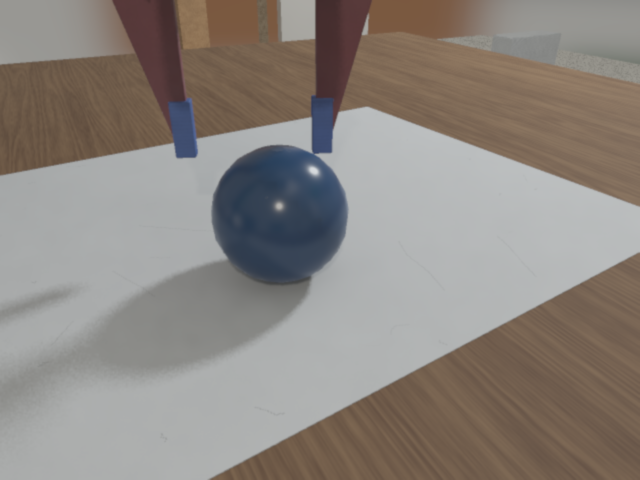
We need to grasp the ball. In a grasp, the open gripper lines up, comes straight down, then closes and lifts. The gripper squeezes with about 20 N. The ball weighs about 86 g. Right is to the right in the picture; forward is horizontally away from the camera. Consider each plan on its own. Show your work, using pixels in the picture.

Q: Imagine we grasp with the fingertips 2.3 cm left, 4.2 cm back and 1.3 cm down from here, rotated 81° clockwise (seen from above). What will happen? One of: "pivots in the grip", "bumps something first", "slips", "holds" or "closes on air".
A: Open fingertips: (193, 188) and (200, 244)
Their height above the table: 3.9 cm
Way in: clear.
Between the pads: nothing. They close 0.5 cm to the side of it.
Answer: closes on air

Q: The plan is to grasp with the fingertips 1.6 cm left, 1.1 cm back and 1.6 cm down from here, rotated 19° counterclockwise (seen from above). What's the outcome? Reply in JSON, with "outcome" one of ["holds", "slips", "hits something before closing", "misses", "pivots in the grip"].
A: Open fingertips: (164, 201) and (276, 182)
Their height above the table: 3.5 cm
Way in: a finger hits the ball at (279, 161).
Answer: {"outcome": "hits something before closing"}

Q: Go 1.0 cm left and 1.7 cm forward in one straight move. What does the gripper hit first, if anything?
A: Path of the gripper's tip: (255, 153) to (239, 142)
Height above the table: 5.2 cm to 5.2 cm
Nothing is in the way.
Answer: Nothing
